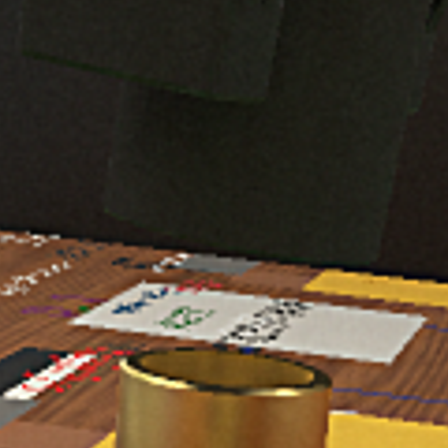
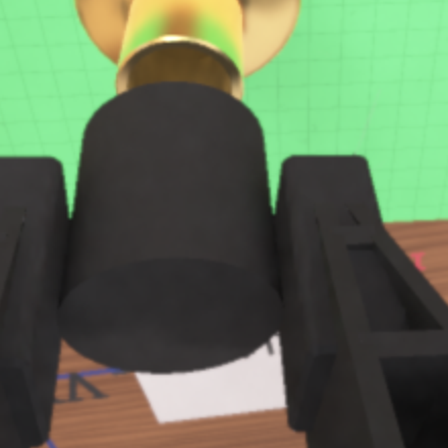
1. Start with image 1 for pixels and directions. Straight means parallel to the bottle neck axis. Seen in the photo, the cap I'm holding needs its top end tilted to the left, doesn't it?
Yes
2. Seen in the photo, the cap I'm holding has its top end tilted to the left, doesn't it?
No
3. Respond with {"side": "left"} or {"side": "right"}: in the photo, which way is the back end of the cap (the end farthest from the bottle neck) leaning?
{"side": "right"}
